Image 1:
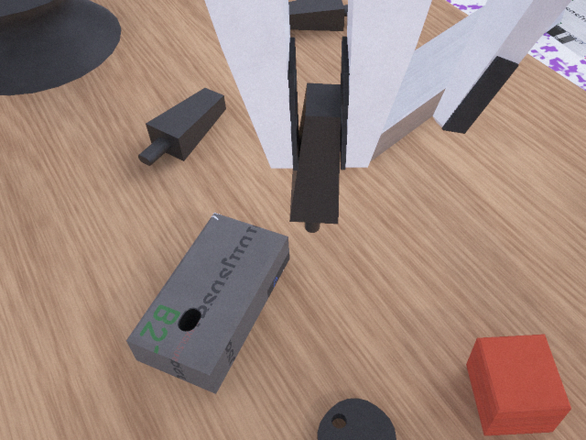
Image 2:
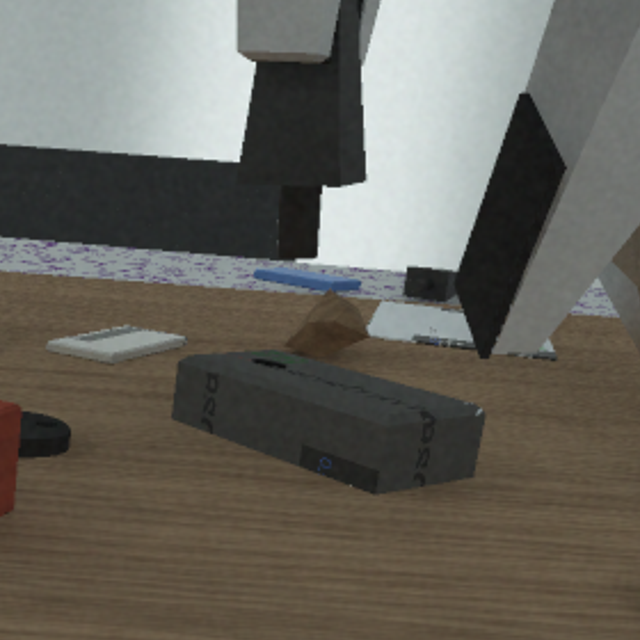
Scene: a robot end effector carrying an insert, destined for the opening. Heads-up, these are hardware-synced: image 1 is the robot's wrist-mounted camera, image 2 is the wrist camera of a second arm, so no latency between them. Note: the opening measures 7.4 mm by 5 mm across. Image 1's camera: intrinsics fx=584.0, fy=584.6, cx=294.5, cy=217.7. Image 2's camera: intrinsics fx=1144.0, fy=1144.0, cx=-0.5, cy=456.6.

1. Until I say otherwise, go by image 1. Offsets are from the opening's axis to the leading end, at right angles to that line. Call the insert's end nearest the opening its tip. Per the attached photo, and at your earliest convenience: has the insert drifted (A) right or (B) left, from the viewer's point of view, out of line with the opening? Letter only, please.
A
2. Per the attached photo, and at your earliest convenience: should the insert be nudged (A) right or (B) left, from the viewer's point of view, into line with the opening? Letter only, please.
B
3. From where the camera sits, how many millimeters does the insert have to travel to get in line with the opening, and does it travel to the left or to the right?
37 mm, to the left
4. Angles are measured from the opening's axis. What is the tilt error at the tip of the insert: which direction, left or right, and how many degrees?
Left, 3°
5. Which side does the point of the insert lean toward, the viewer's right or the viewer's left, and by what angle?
The viewer's left, 3°
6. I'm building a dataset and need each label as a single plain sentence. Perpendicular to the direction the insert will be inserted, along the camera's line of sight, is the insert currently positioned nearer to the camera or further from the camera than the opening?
It is positioned further from the camera.
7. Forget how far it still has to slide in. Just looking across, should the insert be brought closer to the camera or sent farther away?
closer
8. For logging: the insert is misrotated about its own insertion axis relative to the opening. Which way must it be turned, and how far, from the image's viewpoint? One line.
clockwise 21 degrees
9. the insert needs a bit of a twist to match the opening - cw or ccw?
cw
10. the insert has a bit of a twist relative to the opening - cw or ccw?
ccw
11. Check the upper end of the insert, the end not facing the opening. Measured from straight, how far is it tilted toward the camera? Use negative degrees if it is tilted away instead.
4°
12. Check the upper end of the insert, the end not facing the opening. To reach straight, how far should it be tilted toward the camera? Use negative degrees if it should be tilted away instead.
-4°
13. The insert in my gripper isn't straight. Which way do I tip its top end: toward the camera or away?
Away from the camera.
